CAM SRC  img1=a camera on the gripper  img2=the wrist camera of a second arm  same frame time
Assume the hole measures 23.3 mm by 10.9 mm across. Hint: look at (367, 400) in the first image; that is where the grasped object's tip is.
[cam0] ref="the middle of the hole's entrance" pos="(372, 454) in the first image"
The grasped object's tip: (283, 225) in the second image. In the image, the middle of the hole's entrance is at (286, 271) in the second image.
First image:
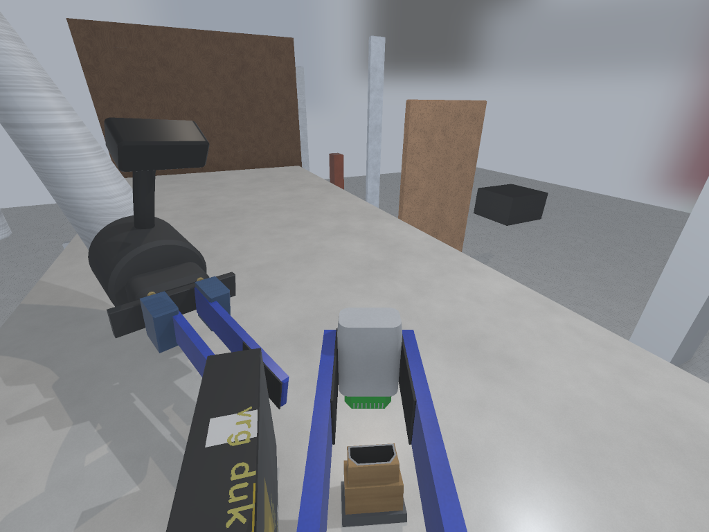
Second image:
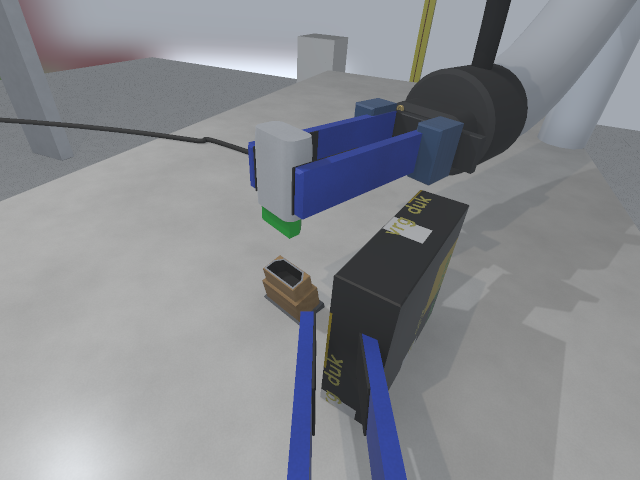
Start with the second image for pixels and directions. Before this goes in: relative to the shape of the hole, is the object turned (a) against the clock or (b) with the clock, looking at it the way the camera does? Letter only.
b

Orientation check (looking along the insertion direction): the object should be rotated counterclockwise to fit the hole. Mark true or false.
True

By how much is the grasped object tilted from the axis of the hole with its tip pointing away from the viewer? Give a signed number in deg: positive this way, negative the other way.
-7

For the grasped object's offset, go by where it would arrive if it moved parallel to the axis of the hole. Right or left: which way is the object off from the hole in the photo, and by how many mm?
Right, 4.6 mm

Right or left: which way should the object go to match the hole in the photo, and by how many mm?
Left, 4.6 mm

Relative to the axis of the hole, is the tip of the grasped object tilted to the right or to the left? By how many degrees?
left, 11°

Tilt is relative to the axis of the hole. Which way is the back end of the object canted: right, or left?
It's canted right.
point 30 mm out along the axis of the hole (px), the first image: (372, 405)
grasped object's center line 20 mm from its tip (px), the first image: (368, 369)
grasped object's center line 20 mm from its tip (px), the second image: (283, 191)
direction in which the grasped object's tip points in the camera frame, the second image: [-0.06, 0.81, 0.59]
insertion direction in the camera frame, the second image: [0.09, 0.70, 0.70]
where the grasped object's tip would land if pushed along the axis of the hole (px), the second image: (293, 270)
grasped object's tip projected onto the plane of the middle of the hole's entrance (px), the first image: (367, 460)
